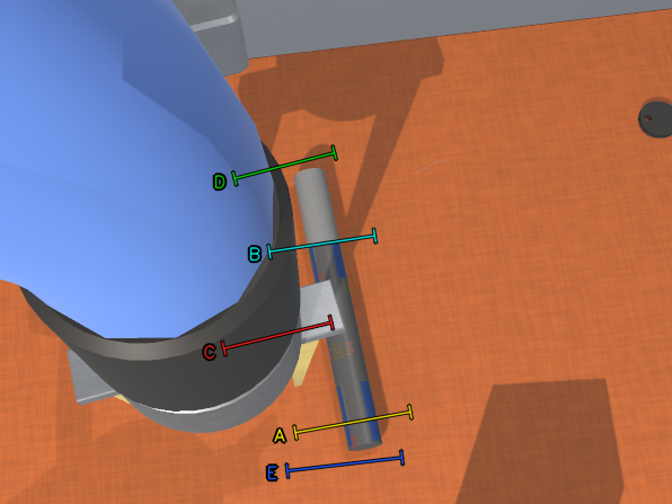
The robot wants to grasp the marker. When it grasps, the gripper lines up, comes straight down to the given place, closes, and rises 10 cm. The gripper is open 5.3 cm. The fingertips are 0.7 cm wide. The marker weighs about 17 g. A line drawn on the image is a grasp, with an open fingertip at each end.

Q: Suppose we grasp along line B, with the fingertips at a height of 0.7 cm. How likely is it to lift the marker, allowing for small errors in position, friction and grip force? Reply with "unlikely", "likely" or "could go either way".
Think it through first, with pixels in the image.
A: Open fingertips: (269, 251) and (374, 235)
Way in: clear.
The fingers overlap it by 0.9 cm from their tips.
Width at the pads: 1.5 cm
Once gripped, the pads press on it head-on.
Weight: about 17 g
Center of mass: (335, 303), 3.1 cm horizontally from the middle of where it's gripped
The pads can hold that.
Answer: likely
